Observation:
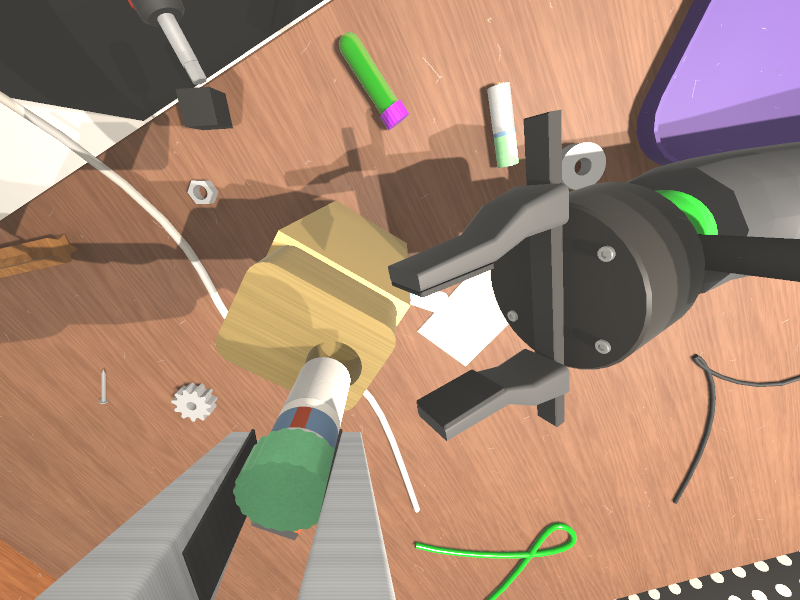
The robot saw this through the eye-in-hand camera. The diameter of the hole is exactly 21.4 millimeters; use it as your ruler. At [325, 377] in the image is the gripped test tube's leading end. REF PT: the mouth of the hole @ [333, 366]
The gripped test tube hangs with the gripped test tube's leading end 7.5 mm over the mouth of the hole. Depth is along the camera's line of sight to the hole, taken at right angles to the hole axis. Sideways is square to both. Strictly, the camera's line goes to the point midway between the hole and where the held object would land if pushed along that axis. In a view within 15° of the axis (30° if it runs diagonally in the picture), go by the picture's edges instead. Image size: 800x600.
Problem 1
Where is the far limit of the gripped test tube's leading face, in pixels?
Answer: [319, 394]
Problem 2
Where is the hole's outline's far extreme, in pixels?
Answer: [326, 387]
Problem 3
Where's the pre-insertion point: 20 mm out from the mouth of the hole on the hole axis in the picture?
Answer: [322, 399]
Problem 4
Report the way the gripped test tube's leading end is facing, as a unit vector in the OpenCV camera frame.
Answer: [0.00, -0.37, 0.93]
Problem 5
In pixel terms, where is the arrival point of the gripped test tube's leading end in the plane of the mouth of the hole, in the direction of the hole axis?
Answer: [329, 365]
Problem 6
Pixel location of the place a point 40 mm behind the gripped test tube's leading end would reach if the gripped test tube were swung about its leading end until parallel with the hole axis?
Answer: [291, 470]
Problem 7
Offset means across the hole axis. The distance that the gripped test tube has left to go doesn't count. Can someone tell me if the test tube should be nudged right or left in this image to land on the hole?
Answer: It should be nudged right.
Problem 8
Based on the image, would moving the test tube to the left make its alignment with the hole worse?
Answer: Yes
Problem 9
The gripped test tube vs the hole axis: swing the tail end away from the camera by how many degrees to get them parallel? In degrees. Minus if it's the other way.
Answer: 0
